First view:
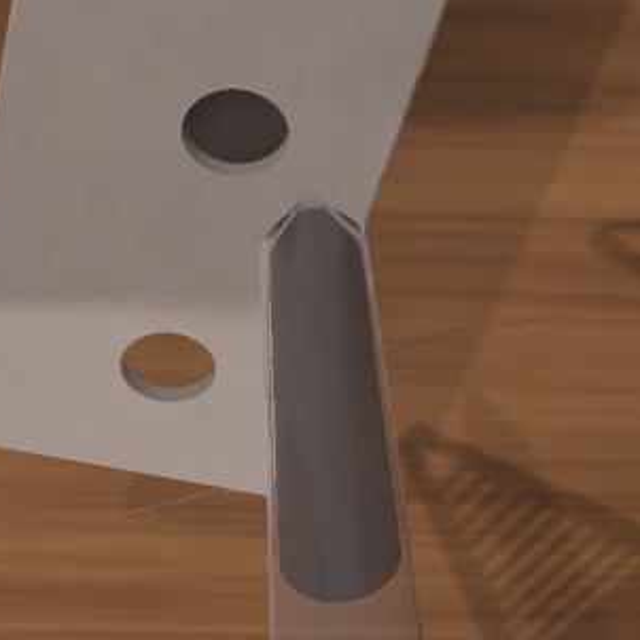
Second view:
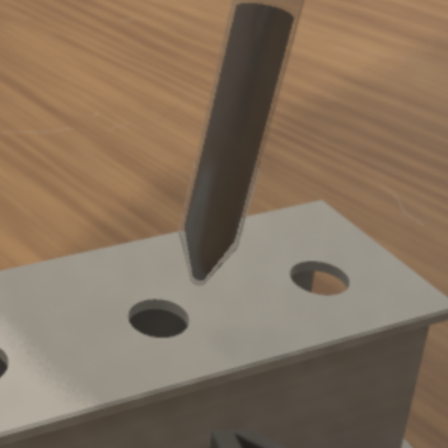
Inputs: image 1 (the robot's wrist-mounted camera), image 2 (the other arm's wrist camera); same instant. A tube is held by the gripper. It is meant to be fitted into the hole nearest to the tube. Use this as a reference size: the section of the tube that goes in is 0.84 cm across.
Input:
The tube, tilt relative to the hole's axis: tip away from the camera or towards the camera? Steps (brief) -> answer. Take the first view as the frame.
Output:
If it were straight, the tube would be seen about 38° from end-on
It's seen about 30° from end-on
Its tail end leans 38 - 30 = 8° towards the camera, so its tip points away from the camera
Answer: away

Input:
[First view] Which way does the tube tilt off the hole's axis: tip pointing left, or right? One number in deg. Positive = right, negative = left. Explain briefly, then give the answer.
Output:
Tip at [311, 205]
30 mm back along its center line: [330, 441]
If it were straight, that would be at [299, 484]
The difference has a component of 26.1 px right
At about 15.43 px/mm, that's 26.1 / 15.43 = 1.7 mm
Its tail end leans asin(1.7 / 30) = 3° that way, so its tip points left
Answer: -3

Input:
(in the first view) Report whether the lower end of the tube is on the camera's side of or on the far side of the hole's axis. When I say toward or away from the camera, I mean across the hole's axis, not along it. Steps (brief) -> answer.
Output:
The first view: tip at [311, 205], hole at [235, 133]
The second view: tip at [197, 281], hole at [158, 317]
Let g be the gap along the axis, d the offset away from the first view's camera, and s the offset to the right in the first view
s ≈ 6.9 mm
In the first view it looks 5.1 mm out along the axis: 0.57 g + 0.82 d - 0.04 s = 5.1
In the second view it looks 5.6 mm out along the axis: 0.78 g - 0.4 d - 0.48 s = 5.6
Solving: g = 10.9 mm, d = -1.0 mm
Answer: camera's side
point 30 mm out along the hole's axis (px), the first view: [207, 373]
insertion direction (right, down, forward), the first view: [-0.02, -0.57, 0.82]
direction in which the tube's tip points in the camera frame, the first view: [-0.09, -0.47, 0.88]
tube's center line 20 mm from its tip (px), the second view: [228, 158]
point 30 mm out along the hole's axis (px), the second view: [168, 145]
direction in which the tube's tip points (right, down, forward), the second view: [-0.12, 0.90, 0.42]
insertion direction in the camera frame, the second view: [0.02, 0.90, 0.43]
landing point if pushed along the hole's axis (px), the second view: [192, 341]
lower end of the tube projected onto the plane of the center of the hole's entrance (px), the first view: [314, 130]

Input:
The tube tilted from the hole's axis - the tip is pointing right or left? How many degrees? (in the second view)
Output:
8° left

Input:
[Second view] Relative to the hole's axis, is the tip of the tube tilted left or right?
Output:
left
